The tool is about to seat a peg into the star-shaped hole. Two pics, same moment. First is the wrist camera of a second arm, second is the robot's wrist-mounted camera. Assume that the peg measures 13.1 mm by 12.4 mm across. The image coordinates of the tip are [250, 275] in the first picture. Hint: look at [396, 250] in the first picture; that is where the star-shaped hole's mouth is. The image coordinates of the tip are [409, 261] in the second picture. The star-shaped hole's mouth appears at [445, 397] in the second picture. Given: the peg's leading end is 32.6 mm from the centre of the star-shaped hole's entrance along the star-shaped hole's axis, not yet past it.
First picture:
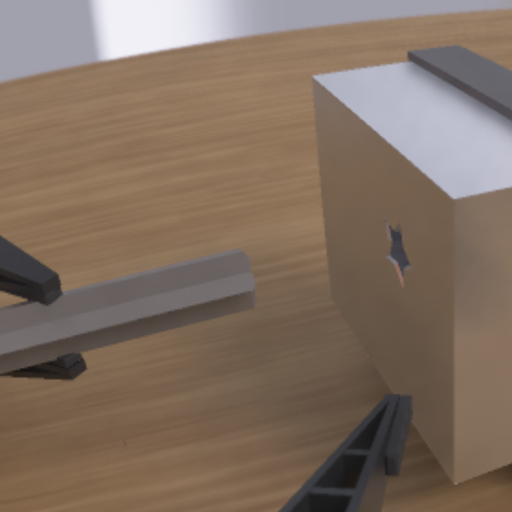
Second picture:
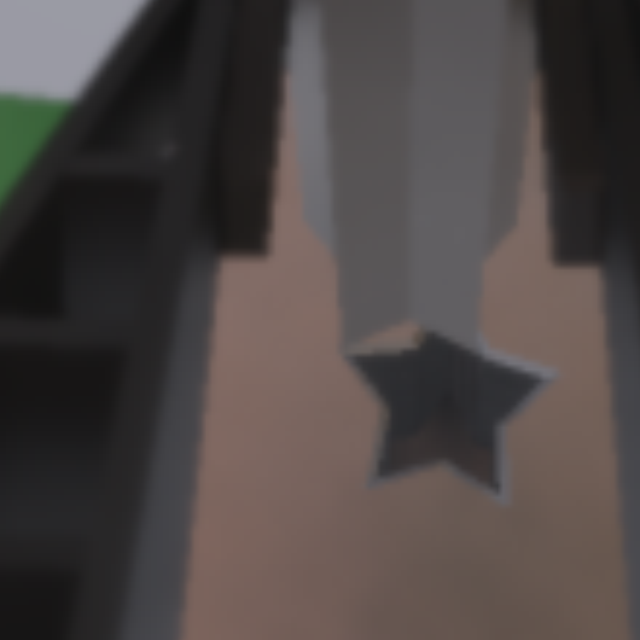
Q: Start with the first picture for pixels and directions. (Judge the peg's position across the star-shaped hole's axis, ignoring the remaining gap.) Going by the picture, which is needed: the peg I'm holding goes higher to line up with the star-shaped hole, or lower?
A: lower

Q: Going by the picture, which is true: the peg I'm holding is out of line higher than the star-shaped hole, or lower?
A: higher

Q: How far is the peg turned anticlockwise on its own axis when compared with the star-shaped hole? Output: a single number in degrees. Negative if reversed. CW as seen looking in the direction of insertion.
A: 5

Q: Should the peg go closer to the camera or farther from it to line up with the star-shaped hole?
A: Farther

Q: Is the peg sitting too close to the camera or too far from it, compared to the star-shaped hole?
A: Too close

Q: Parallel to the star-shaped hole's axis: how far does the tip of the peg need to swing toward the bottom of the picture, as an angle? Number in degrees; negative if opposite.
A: 0
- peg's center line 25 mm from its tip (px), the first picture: [133, 304]
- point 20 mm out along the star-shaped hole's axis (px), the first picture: [309, 272]
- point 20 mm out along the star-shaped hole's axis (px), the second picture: [449, 321]
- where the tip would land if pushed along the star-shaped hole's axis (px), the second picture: [408, 393]
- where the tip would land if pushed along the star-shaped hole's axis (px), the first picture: [395, 240]
